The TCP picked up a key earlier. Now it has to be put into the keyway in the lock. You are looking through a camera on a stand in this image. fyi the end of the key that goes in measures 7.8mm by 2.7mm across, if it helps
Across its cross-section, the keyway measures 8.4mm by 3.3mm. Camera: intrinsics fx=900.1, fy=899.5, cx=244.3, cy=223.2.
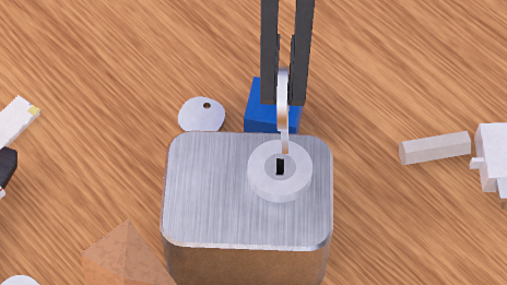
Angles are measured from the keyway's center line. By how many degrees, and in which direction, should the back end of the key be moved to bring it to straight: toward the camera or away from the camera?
6°, away from the camera
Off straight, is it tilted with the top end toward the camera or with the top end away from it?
Top toward
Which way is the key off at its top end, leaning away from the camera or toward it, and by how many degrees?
Toward the camera, 6°
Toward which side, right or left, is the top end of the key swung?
left
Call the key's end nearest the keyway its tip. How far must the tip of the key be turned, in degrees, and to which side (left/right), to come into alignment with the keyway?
3 degrees, left
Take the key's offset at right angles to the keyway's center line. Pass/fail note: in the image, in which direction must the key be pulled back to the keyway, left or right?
Left
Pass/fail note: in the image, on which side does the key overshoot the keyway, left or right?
Right
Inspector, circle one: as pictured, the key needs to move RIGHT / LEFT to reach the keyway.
Left
